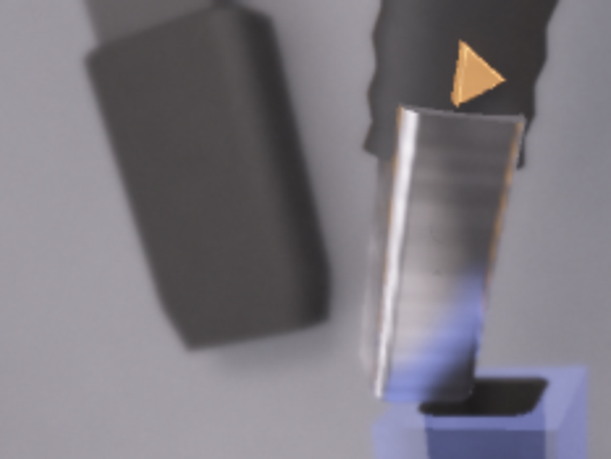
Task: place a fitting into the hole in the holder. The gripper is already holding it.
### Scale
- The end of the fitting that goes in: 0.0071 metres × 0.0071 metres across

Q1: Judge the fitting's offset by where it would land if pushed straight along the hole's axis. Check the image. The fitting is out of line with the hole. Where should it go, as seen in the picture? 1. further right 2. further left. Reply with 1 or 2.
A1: 1
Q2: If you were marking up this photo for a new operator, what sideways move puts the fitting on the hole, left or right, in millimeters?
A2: Right, 4.8 mm
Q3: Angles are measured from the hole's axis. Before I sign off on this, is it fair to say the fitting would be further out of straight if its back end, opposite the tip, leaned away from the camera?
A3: No
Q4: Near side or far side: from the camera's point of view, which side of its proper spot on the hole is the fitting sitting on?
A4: Far side
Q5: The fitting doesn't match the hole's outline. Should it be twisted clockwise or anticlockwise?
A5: clockwise
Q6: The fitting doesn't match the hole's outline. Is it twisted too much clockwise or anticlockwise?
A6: anticlockwise
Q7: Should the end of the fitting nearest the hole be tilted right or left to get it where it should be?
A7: right
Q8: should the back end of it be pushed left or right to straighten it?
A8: left
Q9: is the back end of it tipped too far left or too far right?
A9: right
